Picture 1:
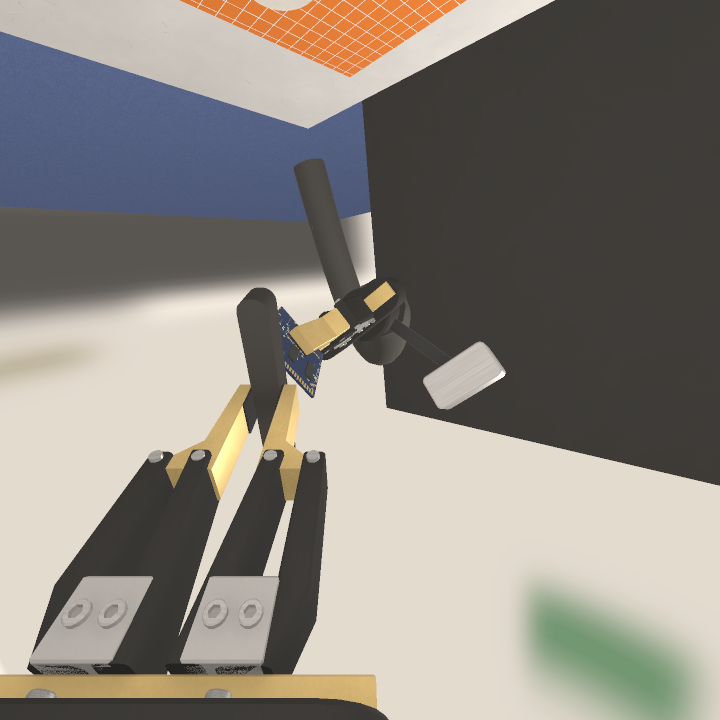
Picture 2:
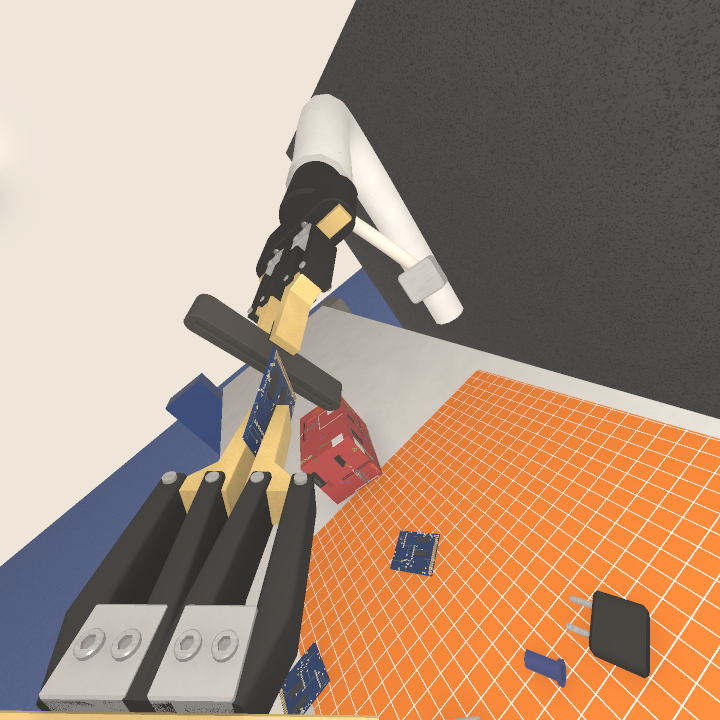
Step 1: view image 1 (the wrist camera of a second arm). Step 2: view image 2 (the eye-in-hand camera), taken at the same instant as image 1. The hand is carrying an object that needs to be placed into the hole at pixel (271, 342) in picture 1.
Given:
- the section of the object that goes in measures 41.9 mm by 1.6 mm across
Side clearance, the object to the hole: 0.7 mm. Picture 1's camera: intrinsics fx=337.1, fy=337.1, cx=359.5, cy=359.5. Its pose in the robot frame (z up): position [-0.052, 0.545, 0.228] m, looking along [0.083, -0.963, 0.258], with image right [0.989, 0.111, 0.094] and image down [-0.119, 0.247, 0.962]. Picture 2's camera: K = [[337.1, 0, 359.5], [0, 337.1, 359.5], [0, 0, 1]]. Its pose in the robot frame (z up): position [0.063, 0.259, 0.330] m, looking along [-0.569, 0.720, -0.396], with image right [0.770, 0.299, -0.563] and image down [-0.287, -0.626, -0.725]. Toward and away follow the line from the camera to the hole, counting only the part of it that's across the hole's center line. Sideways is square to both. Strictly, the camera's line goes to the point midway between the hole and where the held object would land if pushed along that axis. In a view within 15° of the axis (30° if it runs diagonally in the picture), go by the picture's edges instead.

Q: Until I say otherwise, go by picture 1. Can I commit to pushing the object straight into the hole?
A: No. Turn the object 36° counterclockwise, as seen from its back end. Shift the object 12.7 mm left and 14.0 mm closer to the camera. Then push it straight in.
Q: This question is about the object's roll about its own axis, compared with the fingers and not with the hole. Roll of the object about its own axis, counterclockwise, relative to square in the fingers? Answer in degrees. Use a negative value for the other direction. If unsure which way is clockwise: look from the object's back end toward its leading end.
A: 6
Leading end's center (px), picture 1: (287, 370)
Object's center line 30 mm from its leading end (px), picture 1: (296, 345)
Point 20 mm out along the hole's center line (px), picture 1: (279, 325)
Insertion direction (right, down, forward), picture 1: [0.00, 0.50, -0.86]
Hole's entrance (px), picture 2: (305, 389)
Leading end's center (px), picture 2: (285, 374)
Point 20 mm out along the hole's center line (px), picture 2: (299, 418)
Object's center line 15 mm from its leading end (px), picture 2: (279, 396)
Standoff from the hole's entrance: 2.8 mm
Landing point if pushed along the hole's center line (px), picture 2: (286, 370)
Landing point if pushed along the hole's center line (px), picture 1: (286, 373)
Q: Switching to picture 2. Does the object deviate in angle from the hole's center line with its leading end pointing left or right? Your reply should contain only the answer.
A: Right
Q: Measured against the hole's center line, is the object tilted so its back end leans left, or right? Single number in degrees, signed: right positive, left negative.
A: -2
